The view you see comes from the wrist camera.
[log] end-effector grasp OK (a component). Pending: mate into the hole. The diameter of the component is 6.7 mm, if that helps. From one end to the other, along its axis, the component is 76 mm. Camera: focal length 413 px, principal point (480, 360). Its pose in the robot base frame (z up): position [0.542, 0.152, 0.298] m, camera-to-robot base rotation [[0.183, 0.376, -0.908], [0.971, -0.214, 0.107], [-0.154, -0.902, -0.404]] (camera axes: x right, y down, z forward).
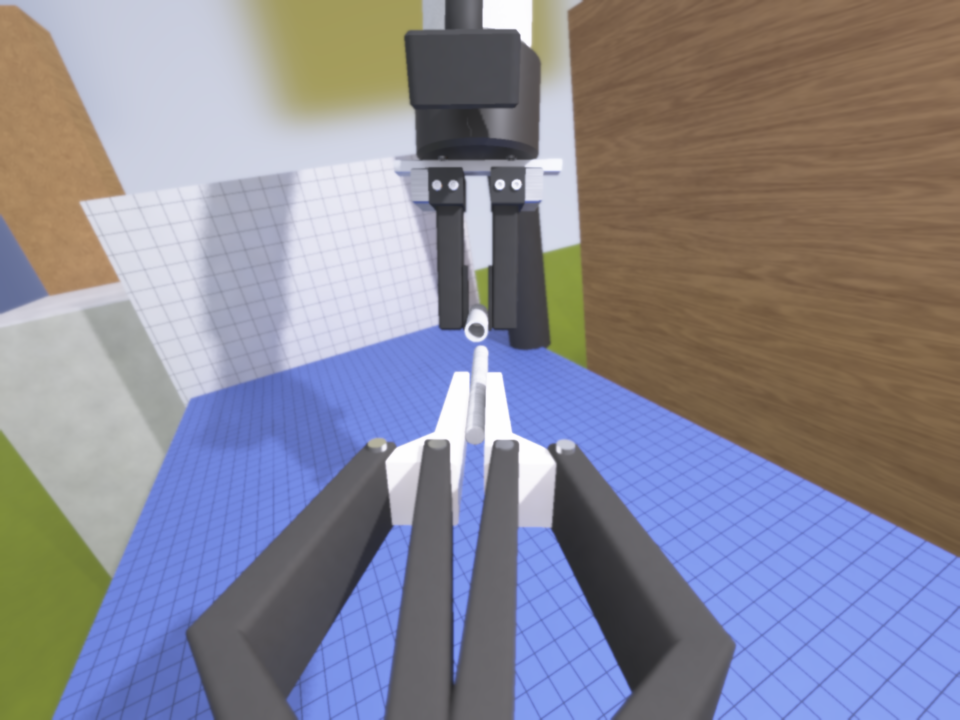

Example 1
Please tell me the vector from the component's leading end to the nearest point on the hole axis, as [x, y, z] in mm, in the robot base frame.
[-1.0, -1.0, 8.5]
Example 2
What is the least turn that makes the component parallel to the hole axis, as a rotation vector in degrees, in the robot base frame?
[0, -2, 0]
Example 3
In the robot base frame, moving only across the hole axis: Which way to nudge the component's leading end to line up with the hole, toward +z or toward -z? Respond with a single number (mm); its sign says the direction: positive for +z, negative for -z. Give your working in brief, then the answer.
Move to the right ≈ -3.2 mm, along [0.21, 0.95, -0.24]
Move further from the camera ≈ -8.0 mm, along [0.04, -0.26, -0.97]
z: -3.2 × -0.24 + -8.0 × -0.97 = 8.5 mm
So: 8.5
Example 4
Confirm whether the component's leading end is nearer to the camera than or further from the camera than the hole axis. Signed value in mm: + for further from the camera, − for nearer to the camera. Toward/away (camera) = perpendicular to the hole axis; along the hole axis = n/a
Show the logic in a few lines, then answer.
Leading end at (480, 352), hole at (476, 330)
Gap along the axis ≈ 8.1 mm
Pushed straight in, it lands at (481, 347)
Its miss has a component of 15.6 px further from the camera
Scale that way ≈ 1.93 px/mm
Offset = 15.6 / 1.93 = 8.1 mm
So: 8.1
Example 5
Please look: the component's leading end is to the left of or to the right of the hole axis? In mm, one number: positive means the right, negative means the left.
3.2
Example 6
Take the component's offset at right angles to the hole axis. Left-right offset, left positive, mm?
-3.2 mm
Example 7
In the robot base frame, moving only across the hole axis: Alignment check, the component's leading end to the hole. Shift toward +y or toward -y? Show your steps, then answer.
Move to the right ≈ -3.2 mm, along [0.21, 0.95, -0.24]
Move further from the camera ≈ -8.0 mm, along [0.04, -0.26, -0.97]
y: -3.2 × 0.95 + -8.0 × -0.26 = -1.0 mm
So: -y
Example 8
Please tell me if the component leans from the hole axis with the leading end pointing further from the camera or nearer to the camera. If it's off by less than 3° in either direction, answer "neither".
neither
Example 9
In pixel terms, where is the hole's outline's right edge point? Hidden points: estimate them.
(484, 331)
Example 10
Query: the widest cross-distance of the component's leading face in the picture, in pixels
12 px
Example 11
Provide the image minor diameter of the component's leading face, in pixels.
11 px
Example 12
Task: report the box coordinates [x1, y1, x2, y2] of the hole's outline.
[467, 322, 484, 339]
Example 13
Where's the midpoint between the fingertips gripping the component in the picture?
(477, 396)
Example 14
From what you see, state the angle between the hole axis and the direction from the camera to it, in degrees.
15°
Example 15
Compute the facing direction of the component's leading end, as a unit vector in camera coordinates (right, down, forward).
[0.03, -0.36, 0.93]
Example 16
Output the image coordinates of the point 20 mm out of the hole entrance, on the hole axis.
(474, 342)
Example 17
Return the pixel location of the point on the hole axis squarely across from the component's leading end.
(475, 335)
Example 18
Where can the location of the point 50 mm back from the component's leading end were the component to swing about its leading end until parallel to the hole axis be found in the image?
(477, 393)
